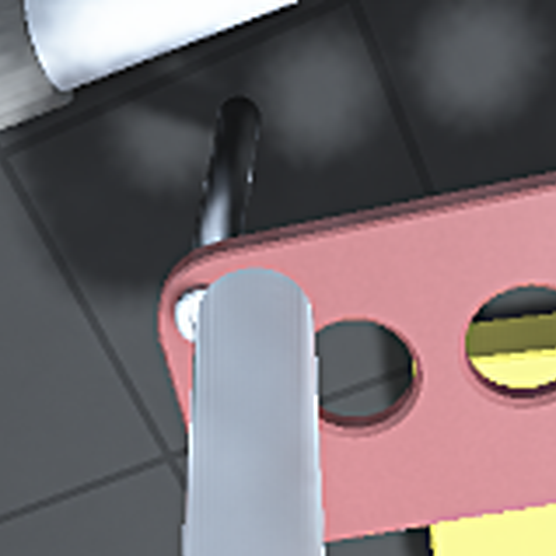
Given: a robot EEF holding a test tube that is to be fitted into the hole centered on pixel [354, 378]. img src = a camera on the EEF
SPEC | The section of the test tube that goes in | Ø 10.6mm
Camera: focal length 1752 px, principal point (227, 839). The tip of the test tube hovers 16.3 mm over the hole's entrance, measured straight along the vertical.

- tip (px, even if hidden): (254, 317)
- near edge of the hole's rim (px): (360, 323)
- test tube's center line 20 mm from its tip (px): (254, 439)
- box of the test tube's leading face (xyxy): [201, 268, 307, 365]
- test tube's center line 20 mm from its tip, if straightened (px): (237, 439)
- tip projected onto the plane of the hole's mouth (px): (265, 233)

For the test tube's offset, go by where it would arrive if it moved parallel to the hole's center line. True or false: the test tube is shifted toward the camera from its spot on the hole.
True

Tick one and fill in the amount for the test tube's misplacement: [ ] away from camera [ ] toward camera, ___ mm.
Toward camera, 14.7 mm

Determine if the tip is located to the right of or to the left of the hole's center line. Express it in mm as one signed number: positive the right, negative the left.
-10.0

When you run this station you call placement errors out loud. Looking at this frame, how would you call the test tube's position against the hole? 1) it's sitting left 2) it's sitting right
1

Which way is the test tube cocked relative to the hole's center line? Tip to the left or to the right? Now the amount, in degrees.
4 degrees left

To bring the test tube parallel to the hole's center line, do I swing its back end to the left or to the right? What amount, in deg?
4 degrees left
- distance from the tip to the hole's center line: 17.8 mm
